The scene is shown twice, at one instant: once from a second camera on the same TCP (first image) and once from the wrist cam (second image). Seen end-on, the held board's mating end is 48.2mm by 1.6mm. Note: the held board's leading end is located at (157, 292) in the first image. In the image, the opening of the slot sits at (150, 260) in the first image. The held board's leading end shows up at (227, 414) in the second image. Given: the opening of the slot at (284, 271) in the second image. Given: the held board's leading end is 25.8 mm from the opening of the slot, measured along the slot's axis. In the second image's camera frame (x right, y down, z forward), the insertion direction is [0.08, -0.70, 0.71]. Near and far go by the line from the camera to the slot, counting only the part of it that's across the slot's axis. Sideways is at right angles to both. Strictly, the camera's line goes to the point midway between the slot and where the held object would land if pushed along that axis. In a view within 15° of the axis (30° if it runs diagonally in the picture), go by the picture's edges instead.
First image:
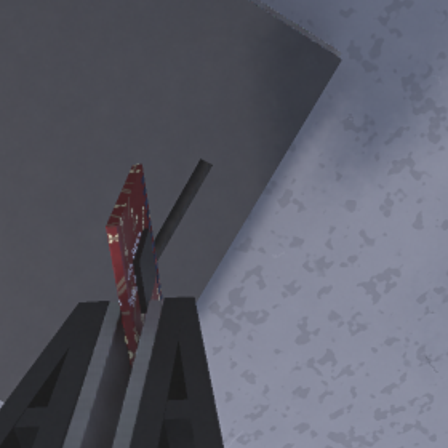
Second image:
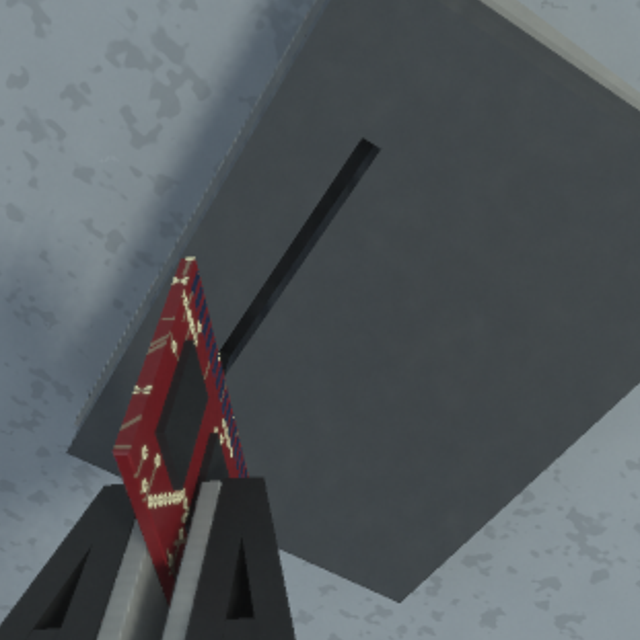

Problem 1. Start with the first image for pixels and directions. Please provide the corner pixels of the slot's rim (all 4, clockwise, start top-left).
(200, 158), (212, 165), (103, 354), (91, 349)
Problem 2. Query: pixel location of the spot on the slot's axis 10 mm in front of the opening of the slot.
(148, 279)
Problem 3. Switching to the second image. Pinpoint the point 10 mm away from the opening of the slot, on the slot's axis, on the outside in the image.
(270, 314)
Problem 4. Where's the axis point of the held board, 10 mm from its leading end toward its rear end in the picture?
(213, 470)
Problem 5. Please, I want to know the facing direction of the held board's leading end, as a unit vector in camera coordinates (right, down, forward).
[0.03, -0.70, 0.71]
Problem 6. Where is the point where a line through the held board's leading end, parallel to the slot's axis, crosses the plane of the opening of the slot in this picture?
(268, 292)
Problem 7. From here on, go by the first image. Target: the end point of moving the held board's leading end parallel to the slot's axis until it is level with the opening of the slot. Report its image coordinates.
(161, 242)
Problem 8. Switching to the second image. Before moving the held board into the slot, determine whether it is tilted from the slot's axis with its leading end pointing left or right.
left
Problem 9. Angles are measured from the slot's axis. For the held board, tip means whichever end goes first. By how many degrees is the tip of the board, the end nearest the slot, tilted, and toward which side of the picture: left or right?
3° to the left
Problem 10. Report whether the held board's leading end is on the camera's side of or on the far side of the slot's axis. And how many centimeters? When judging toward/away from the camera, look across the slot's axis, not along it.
far side, 0.46 cm
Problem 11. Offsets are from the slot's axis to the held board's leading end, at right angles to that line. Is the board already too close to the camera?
No
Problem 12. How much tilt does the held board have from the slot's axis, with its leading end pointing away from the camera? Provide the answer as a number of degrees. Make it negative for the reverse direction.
1
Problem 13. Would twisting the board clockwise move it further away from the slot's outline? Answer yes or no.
No
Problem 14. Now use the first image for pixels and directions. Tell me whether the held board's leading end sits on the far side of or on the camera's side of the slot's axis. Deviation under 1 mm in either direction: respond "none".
camera's side
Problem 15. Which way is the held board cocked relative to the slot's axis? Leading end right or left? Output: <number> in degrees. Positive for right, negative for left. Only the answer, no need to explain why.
3
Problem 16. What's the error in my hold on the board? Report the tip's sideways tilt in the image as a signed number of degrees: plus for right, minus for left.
3°
